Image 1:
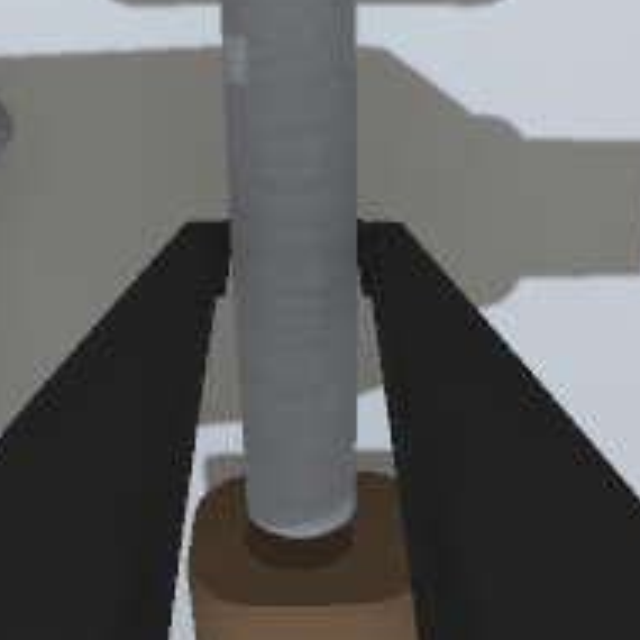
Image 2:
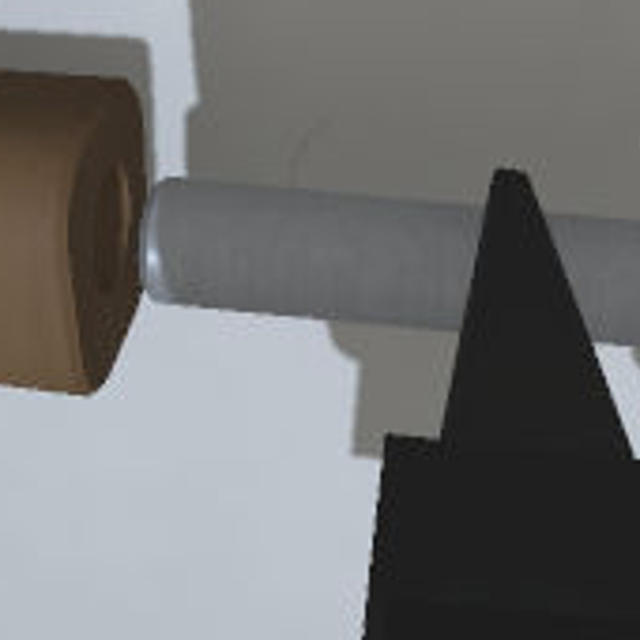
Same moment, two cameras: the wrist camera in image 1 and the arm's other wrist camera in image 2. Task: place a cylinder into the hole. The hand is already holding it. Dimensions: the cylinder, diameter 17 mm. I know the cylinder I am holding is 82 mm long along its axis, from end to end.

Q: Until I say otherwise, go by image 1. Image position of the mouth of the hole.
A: (299,535)
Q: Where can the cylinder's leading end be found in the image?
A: (301,509)
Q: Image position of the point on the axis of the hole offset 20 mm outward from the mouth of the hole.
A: (296,434)
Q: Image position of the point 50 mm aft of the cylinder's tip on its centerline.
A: (293,212)
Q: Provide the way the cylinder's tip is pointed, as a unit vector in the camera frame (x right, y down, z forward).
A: [0.02, 0.94, 0.34]
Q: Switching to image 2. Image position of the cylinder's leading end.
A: (152,238)
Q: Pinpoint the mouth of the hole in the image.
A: (111,228)
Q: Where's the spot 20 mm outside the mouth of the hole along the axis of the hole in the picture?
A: (254,242)
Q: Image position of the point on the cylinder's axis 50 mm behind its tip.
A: (523,273)
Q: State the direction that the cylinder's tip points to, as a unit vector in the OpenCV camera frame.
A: [-0.99, -0.09, -0.08]
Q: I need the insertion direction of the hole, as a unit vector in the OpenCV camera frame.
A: [-0.99, -0.09, -0.08]
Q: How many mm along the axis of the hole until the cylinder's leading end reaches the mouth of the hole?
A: 6.0 mm
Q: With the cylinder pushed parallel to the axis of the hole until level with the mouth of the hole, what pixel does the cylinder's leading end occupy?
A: (110,234)
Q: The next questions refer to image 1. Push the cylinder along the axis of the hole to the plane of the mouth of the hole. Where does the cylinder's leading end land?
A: (302,538)
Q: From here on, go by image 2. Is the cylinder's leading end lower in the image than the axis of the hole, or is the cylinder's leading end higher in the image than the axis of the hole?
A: lower
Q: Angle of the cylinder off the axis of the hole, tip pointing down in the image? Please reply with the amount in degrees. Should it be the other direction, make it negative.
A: 0
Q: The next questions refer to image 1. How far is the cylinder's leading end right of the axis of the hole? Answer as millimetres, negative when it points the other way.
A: 0.5
